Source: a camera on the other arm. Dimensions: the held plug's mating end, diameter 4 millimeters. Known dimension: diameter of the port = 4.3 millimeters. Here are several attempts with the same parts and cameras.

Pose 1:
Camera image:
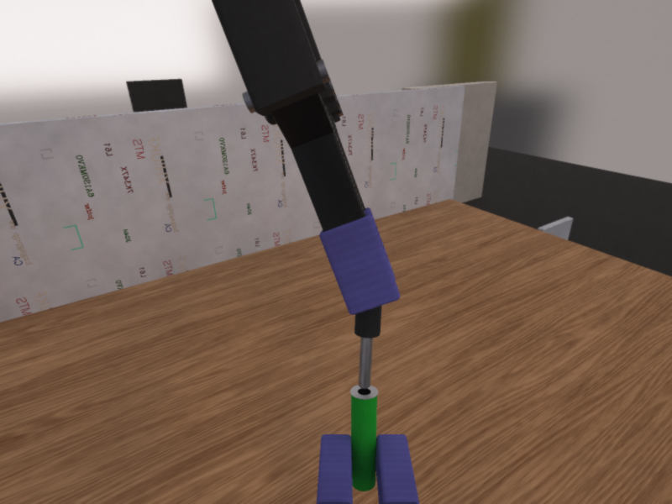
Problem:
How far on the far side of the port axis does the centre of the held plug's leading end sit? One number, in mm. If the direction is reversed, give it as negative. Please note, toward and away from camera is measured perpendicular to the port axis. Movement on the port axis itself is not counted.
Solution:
0

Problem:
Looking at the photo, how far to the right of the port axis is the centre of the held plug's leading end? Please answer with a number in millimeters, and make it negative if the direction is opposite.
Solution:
0

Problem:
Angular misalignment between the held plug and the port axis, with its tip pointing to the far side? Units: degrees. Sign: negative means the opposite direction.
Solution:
0.0
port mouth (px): (364, 391)

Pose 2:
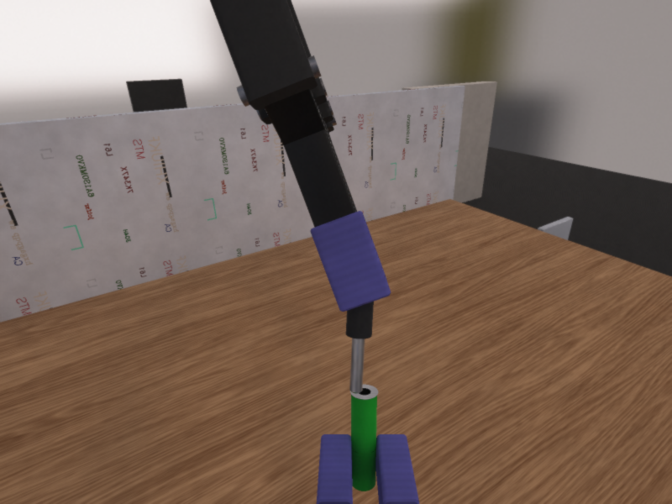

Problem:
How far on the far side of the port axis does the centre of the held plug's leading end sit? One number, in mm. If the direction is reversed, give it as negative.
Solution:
-3

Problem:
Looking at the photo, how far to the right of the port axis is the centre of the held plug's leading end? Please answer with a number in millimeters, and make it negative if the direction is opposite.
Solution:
-3

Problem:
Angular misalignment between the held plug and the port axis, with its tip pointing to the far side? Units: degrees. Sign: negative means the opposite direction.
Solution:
-5.1
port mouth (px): (364, 391)

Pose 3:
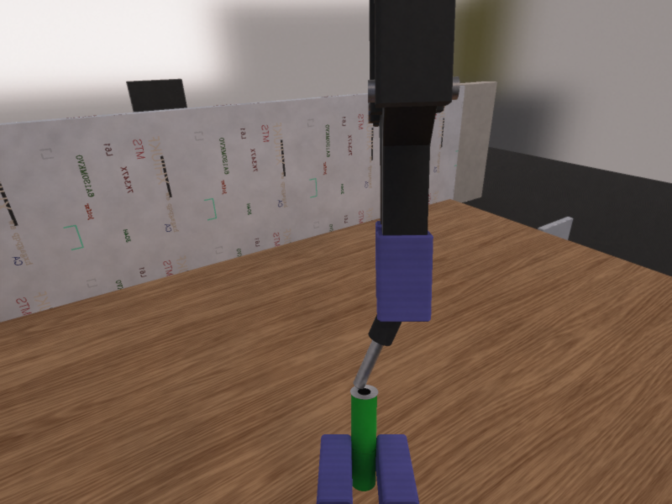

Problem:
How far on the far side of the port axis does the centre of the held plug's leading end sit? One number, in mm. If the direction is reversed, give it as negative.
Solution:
+2

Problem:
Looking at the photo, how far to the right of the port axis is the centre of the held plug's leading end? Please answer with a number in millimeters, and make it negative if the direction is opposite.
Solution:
-2

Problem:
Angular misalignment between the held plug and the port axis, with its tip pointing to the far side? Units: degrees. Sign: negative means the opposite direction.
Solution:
+2.3
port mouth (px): (364, 391)

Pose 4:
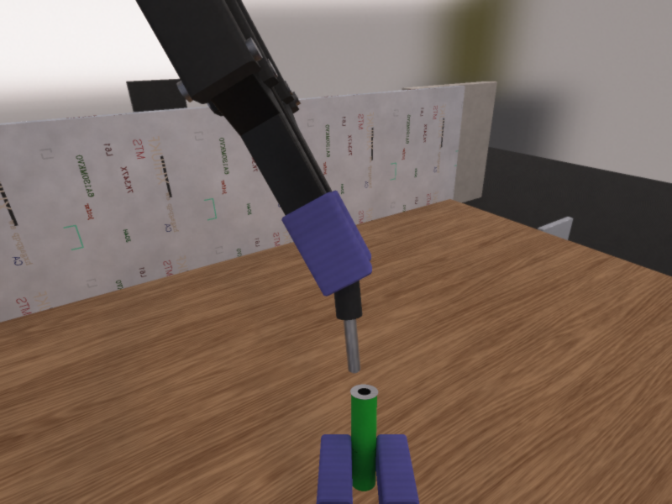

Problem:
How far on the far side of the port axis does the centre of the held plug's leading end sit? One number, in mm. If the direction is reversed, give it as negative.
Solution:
-2

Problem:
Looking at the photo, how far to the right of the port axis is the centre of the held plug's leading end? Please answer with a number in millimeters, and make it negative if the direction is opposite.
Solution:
-3

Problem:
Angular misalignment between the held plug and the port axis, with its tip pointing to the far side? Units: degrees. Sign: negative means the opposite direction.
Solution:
-1.0
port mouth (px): (364, 391)

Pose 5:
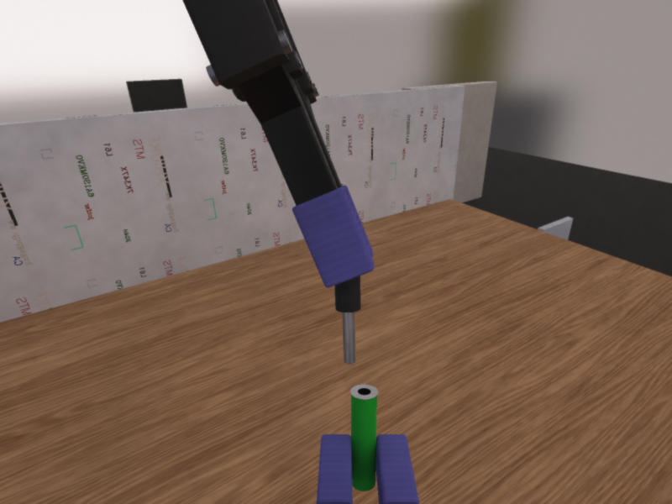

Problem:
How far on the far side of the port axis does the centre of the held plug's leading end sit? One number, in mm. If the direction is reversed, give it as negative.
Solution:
+2

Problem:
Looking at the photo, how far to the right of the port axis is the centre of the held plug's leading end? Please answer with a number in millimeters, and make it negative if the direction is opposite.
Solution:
-5

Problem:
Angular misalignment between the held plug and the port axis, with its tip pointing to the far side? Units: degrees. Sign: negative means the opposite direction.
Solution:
-0.9
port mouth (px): (364, 391)

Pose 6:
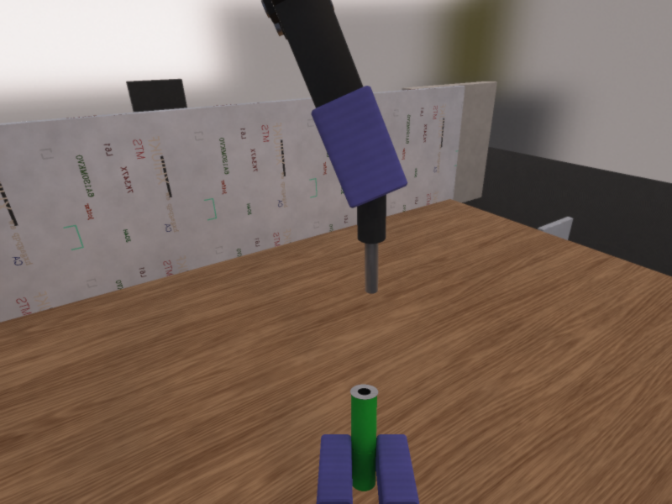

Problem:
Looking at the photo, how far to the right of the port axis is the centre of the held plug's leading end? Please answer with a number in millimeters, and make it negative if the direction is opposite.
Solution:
+2

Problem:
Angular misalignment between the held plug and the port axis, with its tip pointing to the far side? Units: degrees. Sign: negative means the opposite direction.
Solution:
+16.5
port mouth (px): (364, 391)

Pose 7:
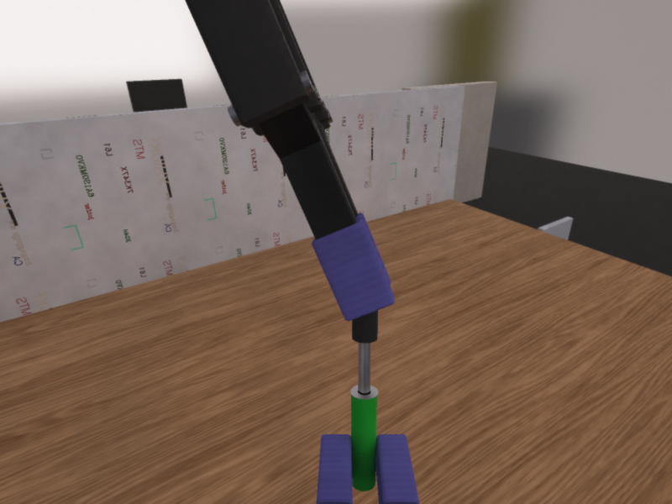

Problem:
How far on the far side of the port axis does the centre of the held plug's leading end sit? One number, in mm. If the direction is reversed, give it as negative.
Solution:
0

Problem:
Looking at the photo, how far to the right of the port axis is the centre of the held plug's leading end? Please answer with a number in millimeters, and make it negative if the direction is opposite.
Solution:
0

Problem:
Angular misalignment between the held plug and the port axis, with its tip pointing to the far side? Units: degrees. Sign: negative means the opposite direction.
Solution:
0.0
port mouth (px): (364, 391)

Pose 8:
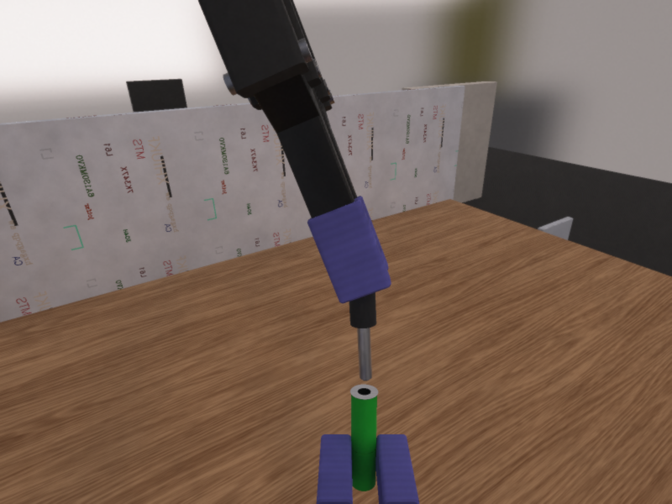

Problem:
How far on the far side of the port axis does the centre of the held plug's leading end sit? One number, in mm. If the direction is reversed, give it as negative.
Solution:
-2

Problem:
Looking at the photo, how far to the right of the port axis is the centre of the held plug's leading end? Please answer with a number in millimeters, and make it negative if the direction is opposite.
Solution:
0

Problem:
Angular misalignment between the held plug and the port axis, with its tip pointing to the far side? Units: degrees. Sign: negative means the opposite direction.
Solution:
0.0
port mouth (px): (364, 391)
